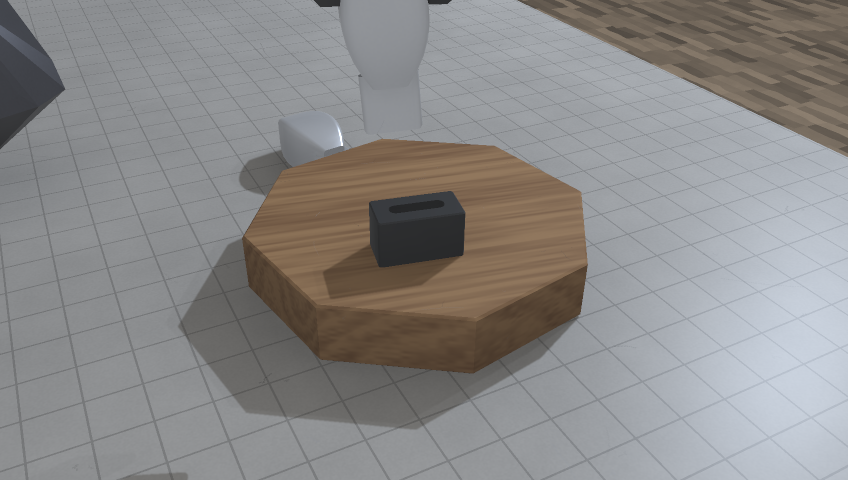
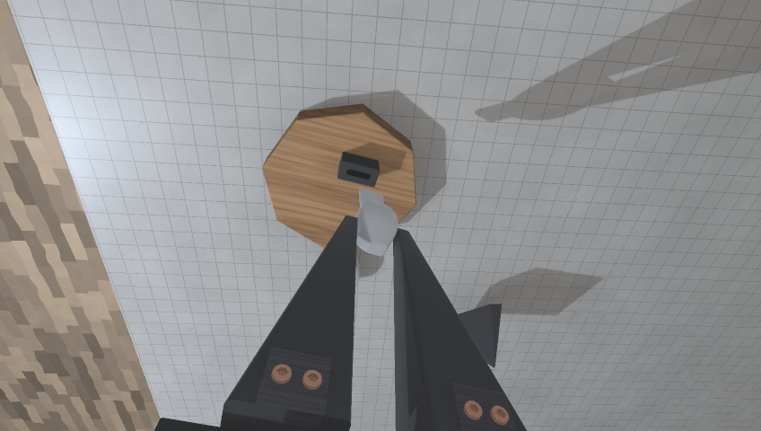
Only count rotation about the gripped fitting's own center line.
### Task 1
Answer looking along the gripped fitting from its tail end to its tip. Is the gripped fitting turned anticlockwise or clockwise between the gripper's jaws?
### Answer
Clockwise

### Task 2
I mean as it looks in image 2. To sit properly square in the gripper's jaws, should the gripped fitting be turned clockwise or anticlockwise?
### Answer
Anticlockwise

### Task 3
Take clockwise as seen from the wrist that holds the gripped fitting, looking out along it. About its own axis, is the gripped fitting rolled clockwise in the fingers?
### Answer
Yes

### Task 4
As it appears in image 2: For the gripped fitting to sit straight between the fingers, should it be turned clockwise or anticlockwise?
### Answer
Anticlockwise
